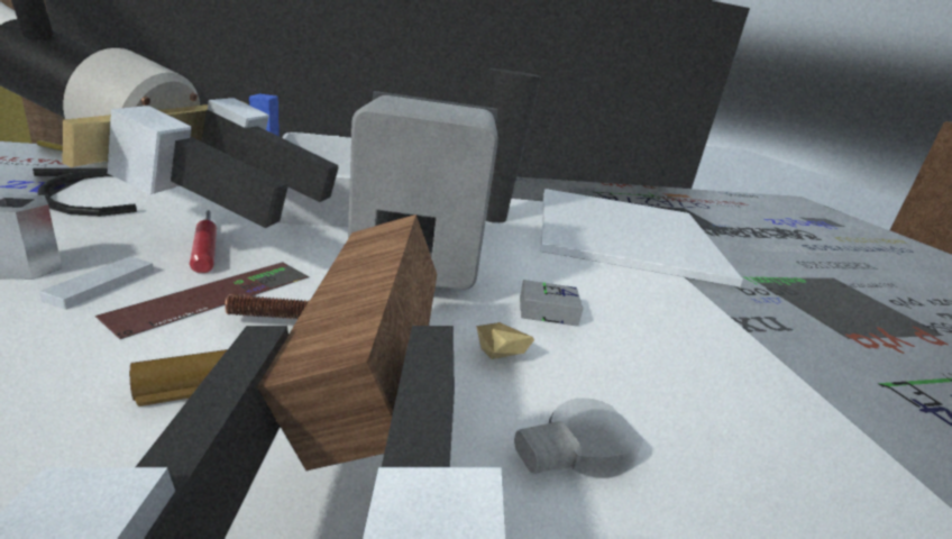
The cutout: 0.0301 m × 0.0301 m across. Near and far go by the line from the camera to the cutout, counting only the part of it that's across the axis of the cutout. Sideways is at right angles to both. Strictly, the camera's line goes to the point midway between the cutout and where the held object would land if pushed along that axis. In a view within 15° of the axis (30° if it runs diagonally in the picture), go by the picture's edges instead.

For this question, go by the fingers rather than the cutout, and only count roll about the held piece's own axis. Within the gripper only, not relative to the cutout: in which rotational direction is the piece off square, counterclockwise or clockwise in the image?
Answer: Counterclockwise

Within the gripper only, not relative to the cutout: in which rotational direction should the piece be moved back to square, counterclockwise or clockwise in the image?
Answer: Clockwise

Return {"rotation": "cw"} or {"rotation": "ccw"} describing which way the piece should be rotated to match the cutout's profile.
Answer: {"rotation": "cw"}

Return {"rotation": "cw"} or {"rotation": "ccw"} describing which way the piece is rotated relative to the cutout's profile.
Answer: {"rotation": "ccw"}

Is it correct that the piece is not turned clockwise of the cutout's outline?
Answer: Yes

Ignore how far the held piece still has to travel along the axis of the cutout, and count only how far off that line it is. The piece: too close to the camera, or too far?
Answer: Too close

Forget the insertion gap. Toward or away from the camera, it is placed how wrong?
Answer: Too much toward the camera

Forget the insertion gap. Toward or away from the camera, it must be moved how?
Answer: Away from the camera
